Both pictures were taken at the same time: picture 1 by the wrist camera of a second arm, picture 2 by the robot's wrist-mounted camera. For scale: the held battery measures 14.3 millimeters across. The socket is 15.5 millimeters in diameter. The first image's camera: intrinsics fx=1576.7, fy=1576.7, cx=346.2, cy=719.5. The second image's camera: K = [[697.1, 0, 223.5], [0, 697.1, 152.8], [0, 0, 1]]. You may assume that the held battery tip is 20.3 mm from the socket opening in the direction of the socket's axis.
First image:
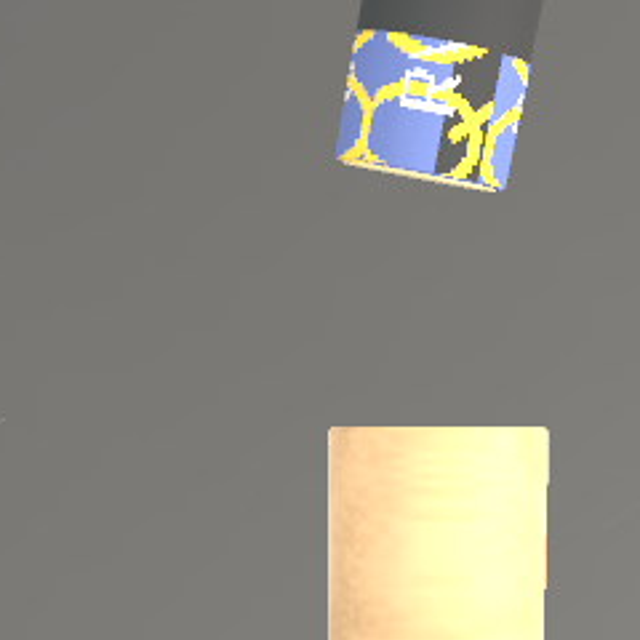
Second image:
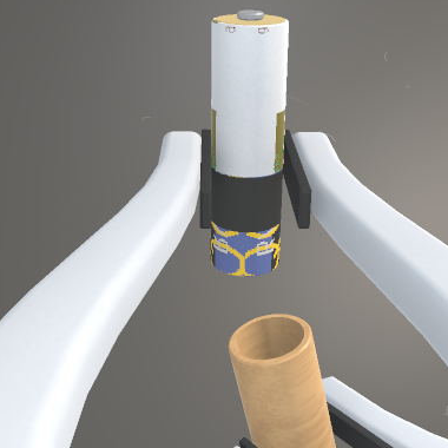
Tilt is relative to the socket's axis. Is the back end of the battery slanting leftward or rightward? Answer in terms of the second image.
It slants rightward.

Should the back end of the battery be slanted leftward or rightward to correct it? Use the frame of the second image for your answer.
It should be slanted leftward.

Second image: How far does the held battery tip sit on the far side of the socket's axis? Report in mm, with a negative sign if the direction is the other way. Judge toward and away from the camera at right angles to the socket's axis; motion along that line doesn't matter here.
-1.3
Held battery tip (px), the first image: (419, 177)
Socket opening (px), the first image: (438, 427)
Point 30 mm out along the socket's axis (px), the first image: (443, 53)
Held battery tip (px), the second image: (244, 260)
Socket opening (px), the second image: (269, 337)
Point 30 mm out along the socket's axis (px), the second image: (241, 215)
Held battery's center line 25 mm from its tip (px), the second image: (247, 147)
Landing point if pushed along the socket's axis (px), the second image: (264, 342)
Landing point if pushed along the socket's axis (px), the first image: (416, 427)
